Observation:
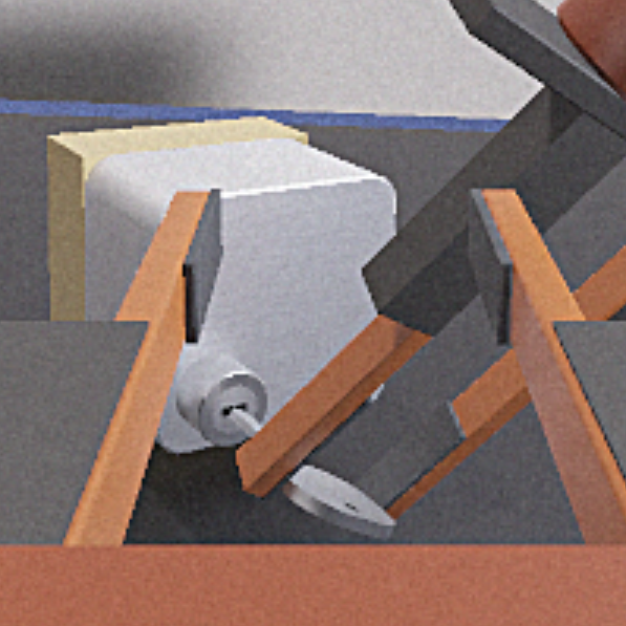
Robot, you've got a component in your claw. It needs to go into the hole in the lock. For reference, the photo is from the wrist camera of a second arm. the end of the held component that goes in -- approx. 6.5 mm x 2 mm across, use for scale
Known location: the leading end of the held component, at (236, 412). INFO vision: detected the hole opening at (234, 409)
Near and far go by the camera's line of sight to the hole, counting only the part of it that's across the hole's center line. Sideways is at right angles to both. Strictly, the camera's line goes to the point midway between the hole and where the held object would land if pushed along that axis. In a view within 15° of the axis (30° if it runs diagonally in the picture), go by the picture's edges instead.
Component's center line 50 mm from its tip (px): (336, 502)
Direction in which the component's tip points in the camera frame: [-0.49, -0.22, 0.84]
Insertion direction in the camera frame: [-0.54, -0.23, 0.81]
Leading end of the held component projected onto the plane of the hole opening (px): (235, 411)

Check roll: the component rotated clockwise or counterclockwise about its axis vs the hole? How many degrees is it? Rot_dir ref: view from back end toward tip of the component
Unclear from this view: somewhere between 43 degrees clockwise and 7 degrees clockwise. I'd look again from closer, or from another side.

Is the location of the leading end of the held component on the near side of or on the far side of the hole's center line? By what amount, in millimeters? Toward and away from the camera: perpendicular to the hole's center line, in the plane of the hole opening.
Far side, 0.7 mm

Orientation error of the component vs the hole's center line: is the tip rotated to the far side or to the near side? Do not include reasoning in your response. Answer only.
Far side

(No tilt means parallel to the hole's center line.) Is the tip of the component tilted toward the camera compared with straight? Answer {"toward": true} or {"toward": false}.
{"toward": false}
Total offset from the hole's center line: 0.7 mm
